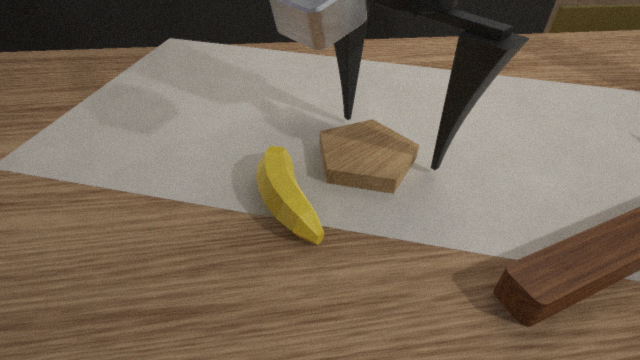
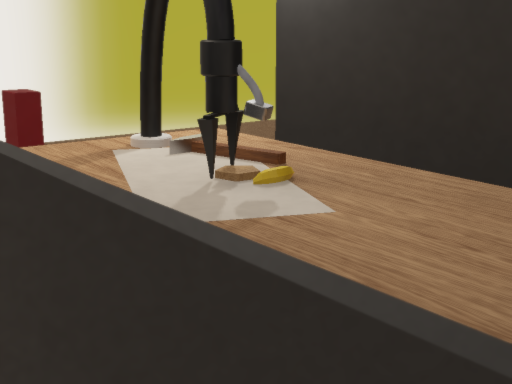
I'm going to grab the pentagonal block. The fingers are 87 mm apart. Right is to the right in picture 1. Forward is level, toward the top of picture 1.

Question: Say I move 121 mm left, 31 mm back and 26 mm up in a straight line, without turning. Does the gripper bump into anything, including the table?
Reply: Yes
